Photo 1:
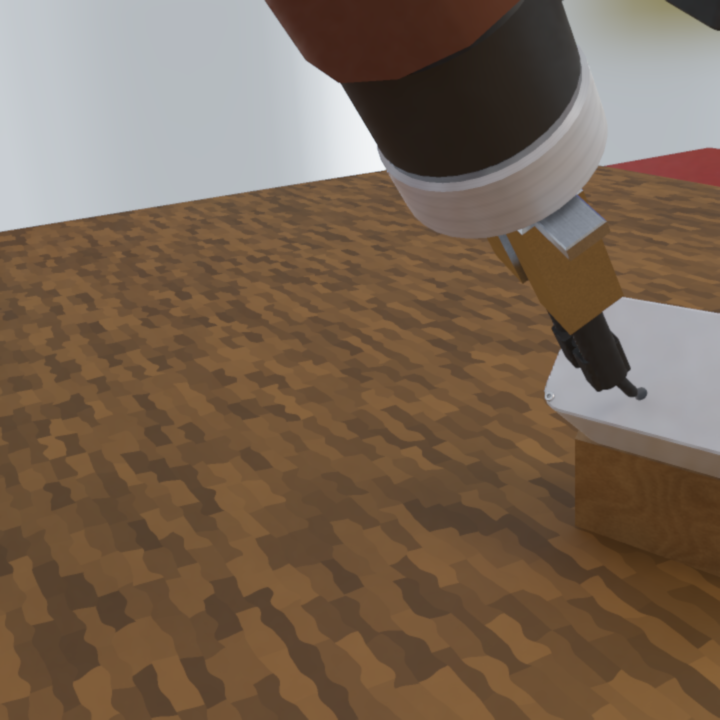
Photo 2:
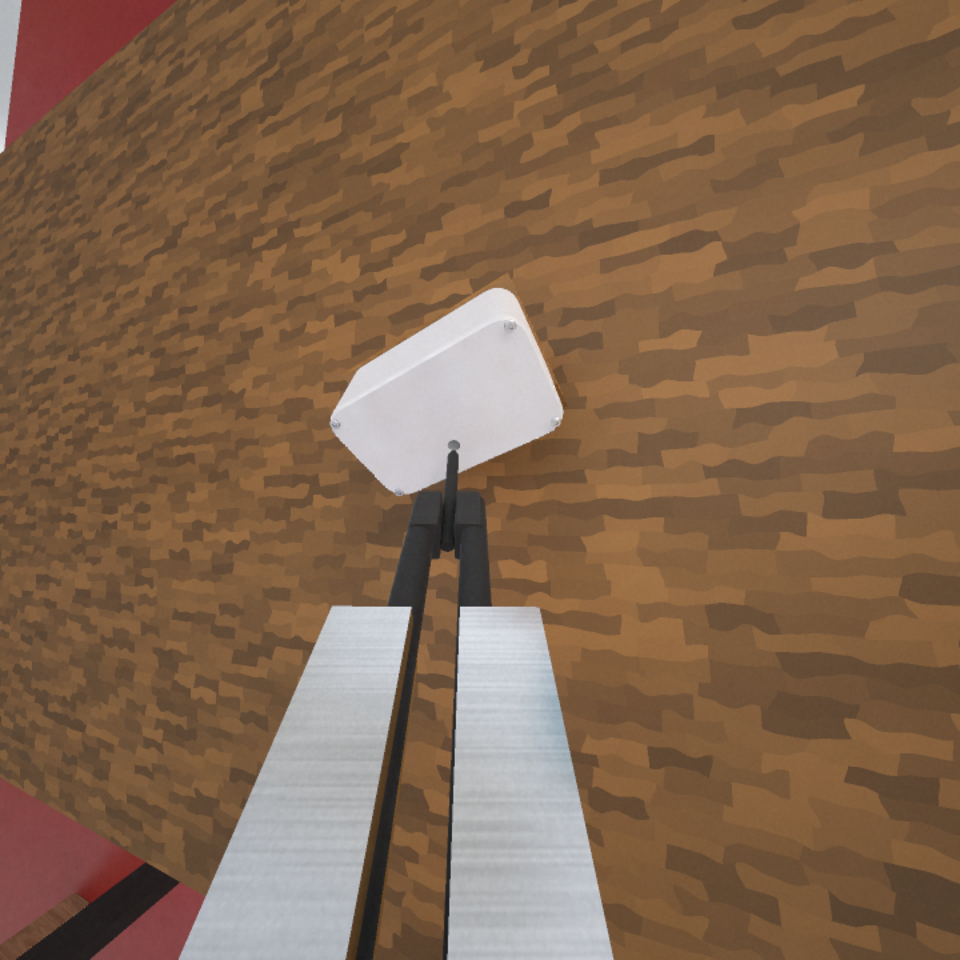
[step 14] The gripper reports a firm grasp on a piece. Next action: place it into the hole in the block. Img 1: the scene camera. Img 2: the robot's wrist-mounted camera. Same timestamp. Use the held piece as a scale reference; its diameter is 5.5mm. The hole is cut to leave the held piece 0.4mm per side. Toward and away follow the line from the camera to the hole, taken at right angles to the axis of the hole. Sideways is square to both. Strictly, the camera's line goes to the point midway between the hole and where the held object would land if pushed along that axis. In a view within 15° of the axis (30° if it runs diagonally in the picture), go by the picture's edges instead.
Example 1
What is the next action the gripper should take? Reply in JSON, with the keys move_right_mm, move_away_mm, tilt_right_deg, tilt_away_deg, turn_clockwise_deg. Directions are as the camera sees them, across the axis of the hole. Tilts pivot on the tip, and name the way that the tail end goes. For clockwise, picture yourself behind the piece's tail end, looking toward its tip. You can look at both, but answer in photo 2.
{"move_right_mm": 0.0, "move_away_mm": -2.0, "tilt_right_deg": 0, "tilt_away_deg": 0, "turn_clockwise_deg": 0}
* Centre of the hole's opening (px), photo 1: (640, 393)
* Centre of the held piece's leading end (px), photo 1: (634, 394)
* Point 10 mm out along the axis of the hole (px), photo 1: (631, 385)
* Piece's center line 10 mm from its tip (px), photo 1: (625, 385)
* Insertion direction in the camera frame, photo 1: [0.58, 0.39, 0.72]
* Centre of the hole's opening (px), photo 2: (453, 445)
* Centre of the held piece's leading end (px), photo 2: (453, 452)
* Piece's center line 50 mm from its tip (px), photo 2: (448, 528)
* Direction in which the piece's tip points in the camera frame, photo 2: [0.00, -0.65, 0.76]
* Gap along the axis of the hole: 3 mm
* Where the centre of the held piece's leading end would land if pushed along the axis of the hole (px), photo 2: (453, 448)
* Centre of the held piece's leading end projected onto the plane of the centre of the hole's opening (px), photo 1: (636, 396)
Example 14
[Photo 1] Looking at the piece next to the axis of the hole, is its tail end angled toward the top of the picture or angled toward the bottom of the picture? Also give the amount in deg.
0.0°
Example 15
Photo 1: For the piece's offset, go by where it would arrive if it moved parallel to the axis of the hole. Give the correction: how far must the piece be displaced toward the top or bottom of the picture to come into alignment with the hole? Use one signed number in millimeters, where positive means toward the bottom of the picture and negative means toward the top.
-2 mm
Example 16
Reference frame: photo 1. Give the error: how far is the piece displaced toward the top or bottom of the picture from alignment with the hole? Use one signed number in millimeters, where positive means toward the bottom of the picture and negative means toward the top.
+2 mm
